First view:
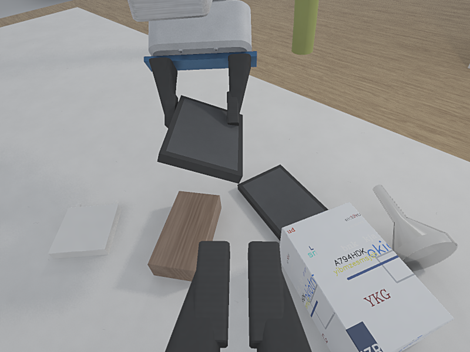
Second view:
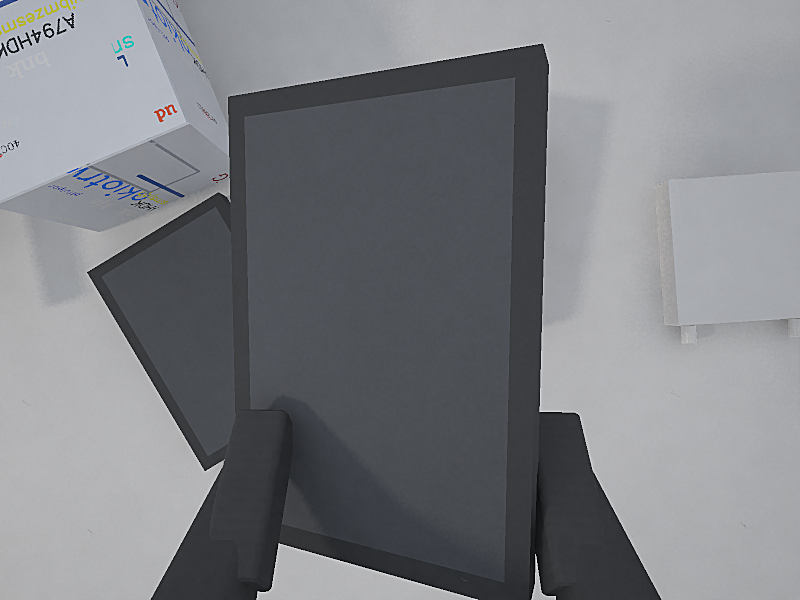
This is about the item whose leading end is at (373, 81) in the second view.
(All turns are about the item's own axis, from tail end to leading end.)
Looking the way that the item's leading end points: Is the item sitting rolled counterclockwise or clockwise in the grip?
counterclockwise

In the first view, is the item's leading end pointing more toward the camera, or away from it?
toward
